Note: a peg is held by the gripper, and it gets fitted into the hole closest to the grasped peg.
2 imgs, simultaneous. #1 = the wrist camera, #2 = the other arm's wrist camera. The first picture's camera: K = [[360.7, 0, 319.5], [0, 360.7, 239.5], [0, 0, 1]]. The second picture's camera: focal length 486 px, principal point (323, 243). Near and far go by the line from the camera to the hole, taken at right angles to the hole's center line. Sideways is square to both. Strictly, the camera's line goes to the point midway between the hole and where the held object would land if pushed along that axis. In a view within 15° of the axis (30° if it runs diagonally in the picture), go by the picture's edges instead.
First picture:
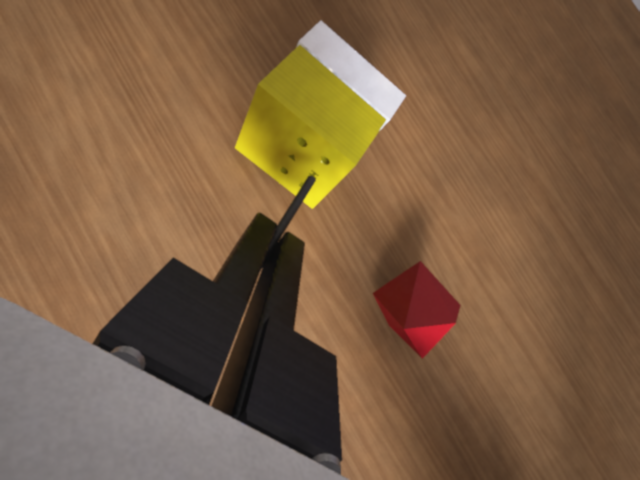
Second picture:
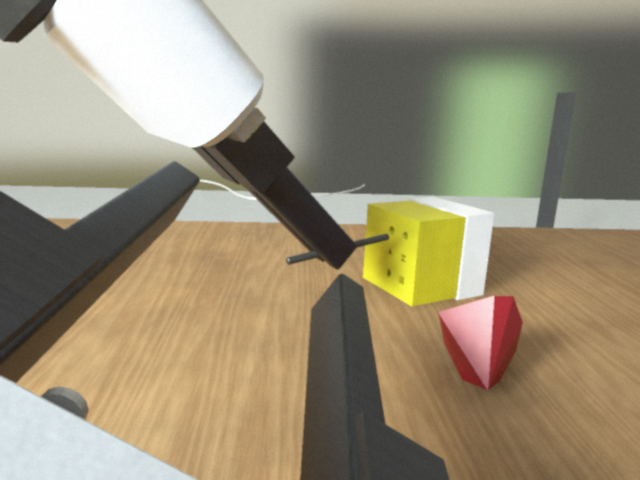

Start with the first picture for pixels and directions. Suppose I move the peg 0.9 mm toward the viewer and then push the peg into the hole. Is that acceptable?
No. That move goes the wrong way. Swing the peg's back end 4.2° to the left and 5.0° toward the viewer, pivoting on its tip. Shift the peg 0.9 mm away from the viewer. Then push it straight in.
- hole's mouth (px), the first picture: (324, 160)
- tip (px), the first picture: (312, 177)
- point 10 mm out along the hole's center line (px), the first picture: (314, 174)
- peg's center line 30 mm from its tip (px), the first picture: (280, 228)
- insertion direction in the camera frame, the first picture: [0.48, -0.74, 0.48]
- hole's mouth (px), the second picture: (405, 236)
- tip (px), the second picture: (387, 236)
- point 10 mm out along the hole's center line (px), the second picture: (391, 237)
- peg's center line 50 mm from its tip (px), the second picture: (316, 254)
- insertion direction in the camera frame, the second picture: [0.88, -0.10, 0.46]
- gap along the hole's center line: 13.2 mm
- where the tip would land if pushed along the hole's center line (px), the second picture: (405, 234)
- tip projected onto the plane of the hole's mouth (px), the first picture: (325, 160)
